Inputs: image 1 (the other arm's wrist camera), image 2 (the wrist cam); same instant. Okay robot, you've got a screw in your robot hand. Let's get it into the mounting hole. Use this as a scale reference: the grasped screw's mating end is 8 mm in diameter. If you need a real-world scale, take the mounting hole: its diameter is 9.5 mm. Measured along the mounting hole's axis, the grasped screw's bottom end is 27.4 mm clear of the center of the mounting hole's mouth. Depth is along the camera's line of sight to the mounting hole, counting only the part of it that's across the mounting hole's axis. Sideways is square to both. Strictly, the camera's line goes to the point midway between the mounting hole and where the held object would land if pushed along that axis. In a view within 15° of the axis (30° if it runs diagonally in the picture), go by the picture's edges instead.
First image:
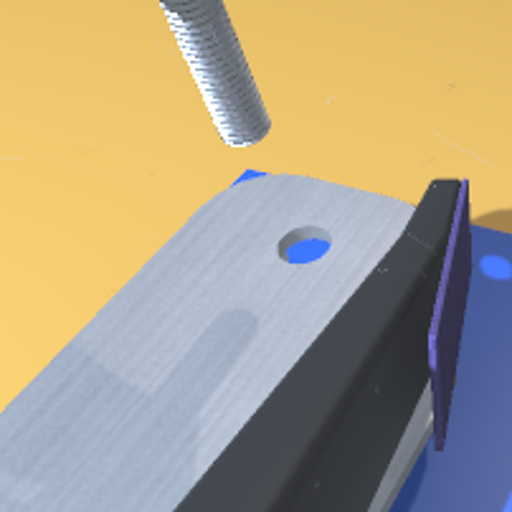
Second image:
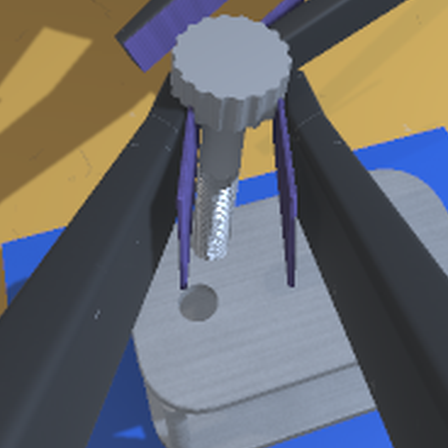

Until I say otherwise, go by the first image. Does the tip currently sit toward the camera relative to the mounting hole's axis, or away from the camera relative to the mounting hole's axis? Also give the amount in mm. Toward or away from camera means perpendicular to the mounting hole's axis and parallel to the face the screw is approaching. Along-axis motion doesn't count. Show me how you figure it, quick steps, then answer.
The first image: tip at (246, 131), mounting hole at (304, 244)
The second image: tip at (210, 245), mounting hole at (198, 302)
Let g be the gap along the axis, d the offset away from the first image's camera, and s the offset to the right in the first image
s ≈ -3.9 mm
In the first image it looks 19.5 mm out along the axis: 0.74 g + 0.67 d + 0.01 s = 19.5
In the second image it looks 11.1 mm out along the axis: 0.45 g - 0.71 d + 0.54 s = 11.1
Solving: g = 27.5 mm, d = -1.2 mm
Answer: 1.2 mm toward

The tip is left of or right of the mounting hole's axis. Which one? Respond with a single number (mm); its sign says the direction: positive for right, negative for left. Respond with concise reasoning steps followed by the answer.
Tip at (246, 131), mounting hole at (304, 244)
Gap along the axis ≈ 27.4 mm
Pushed straight in, it lands at (283, 255)
Its miss has a component of 23.1 px left
Scale that way ≈ 5.97 px/mm
Offset = 23.1 / 5.97 = 3.9 mm
Answer: -3.9

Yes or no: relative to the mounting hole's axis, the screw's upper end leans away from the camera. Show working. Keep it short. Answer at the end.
If it were straight, the screw would be seen about 55° from end-on
It's seen about 51° from end-on
Its upper end leans 55 - 51 = 4° toward the camera, so its tip points away from the camera
Answer: no

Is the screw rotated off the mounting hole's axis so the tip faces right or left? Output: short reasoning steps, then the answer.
Tip at (246, 131)
20 mm back along its center line: (203, 28)
If it were straight, that would be at (213, 21)
The difference has a component of 12.1 px left
At about 7.39 px/mm, that's 12.1 / 7.39 = 1.6 mm
Its upper end leans asin(1.6 / 20) = 5° that way, so its tip points right
Answer: right

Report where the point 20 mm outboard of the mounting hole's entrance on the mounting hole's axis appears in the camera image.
(280, 157)

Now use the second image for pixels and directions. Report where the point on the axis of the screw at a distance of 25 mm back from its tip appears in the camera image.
(218, 173)

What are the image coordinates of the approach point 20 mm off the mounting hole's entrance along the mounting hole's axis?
(193, 259)

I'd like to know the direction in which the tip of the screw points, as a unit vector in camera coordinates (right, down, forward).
[-0.10, 0.71, 0.69]

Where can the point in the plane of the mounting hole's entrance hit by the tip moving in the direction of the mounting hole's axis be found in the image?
(214, 306)
